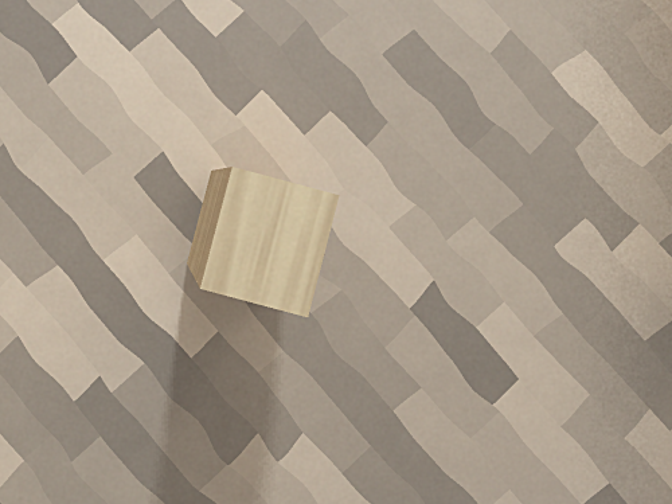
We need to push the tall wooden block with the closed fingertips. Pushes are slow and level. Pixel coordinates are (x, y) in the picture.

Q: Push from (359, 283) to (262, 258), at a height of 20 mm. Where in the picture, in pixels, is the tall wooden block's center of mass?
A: (252, 233)

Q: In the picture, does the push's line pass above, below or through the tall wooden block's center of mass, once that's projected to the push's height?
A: Below it

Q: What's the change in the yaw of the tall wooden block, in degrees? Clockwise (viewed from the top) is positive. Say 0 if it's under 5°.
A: 15
